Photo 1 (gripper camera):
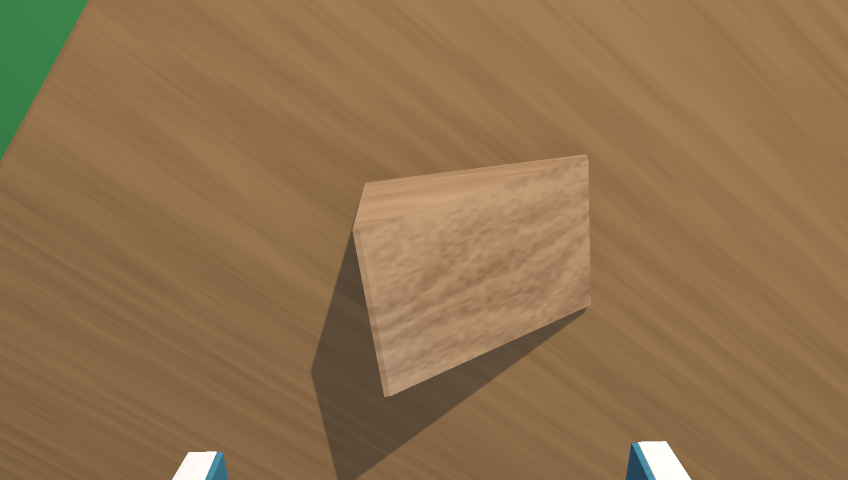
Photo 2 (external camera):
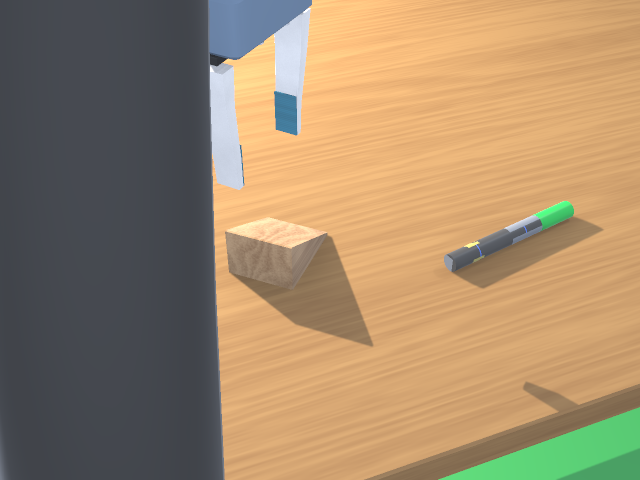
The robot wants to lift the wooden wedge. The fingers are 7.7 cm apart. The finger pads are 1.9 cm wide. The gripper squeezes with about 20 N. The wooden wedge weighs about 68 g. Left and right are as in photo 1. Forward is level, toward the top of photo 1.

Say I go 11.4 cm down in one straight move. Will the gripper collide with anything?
Yes.
